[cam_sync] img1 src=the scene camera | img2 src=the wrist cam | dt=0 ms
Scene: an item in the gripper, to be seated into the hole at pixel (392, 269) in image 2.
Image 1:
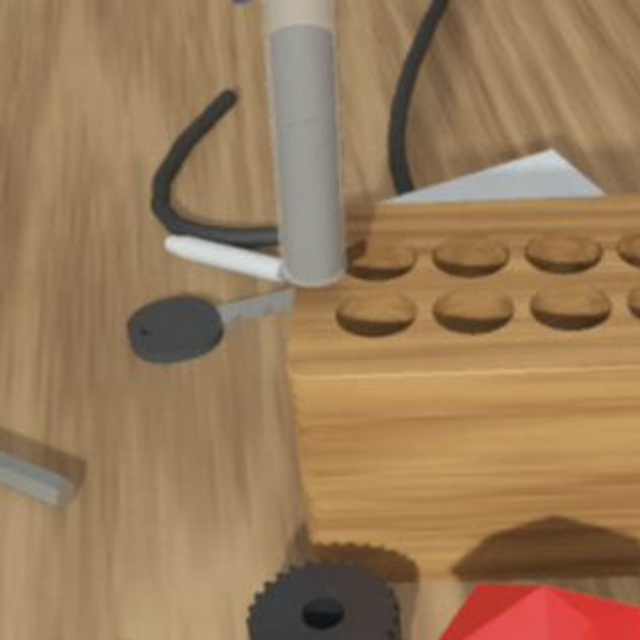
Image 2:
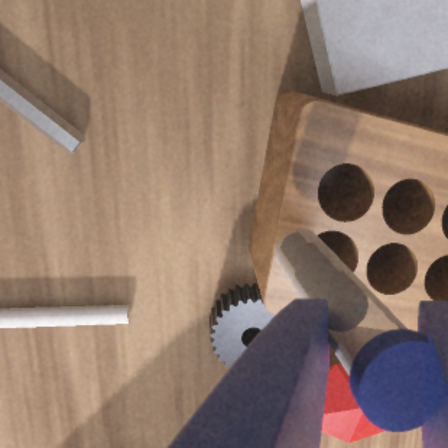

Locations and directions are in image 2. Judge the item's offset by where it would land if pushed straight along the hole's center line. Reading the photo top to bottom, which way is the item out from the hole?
Toward the top
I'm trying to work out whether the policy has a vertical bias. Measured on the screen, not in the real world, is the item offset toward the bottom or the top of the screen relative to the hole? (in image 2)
Top
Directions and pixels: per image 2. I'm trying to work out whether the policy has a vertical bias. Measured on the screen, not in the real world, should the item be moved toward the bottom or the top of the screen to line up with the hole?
Bottom
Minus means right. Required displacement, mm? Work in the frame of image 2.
-32.3 mm
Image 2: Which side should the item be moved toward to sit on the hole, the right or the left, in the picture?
right
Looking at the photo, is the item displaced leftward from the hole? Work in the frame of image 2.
Yes
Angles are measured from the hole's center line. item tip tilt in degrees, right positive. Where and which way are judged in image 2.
-3
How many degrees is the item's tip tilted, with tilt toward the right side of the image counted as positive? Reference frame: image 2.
-3°
